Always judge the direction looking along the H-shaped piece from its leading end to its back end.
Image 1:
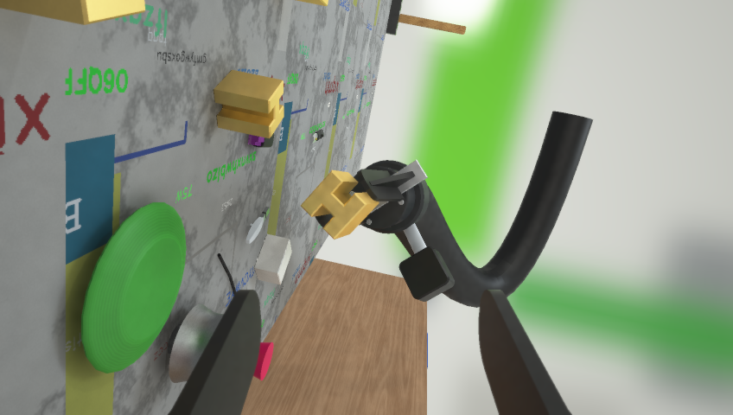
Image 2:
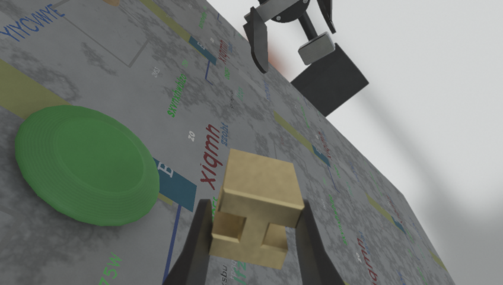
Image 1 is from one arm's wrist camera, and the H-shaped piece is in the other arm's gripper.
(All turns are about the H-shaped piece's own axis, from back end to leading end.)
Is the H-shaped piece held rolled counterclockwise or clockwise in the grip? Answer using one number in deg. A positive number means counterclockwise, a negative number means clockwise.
+15
